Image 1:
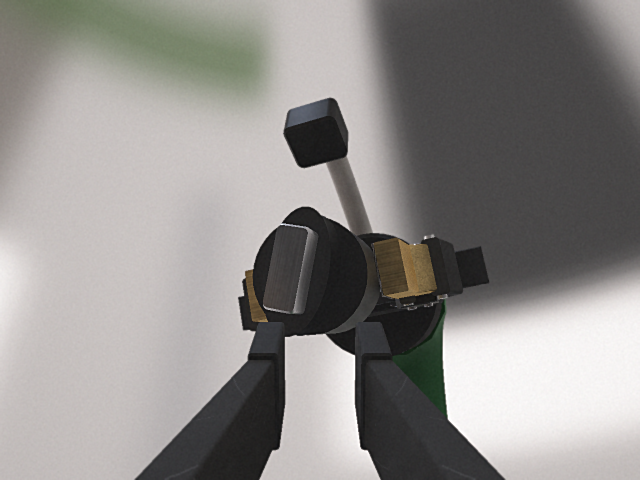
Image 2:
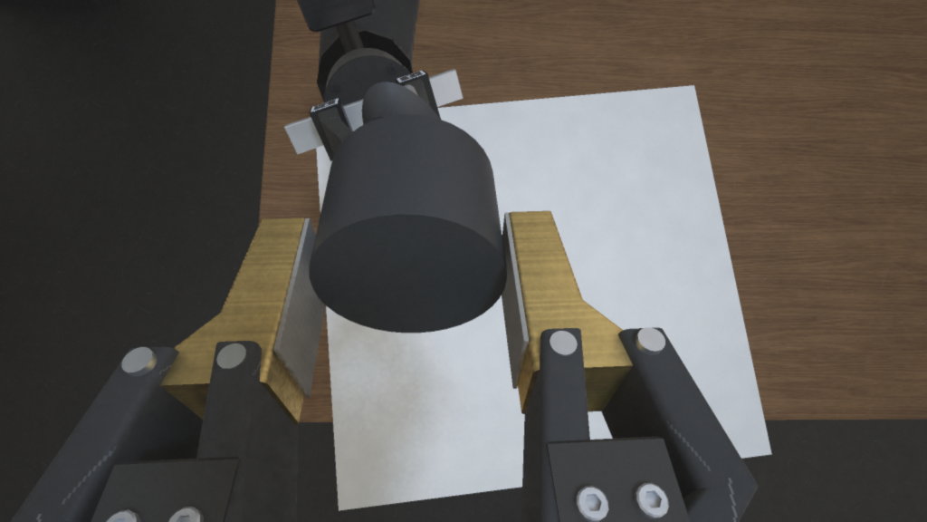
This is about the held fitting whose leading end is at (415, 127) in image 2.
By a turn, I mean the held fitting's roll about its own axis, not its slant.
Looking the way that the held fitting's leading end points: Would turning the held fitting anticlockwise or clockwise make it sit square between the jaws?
clockwise
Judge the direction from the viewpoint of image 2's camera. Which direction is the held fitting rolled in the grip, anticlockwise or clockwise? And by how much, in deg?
21.2° anticlockwise
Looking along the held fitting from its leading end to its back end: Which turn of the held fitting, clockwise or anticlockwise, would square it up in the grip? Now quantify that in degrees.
21.2° anticlockwise
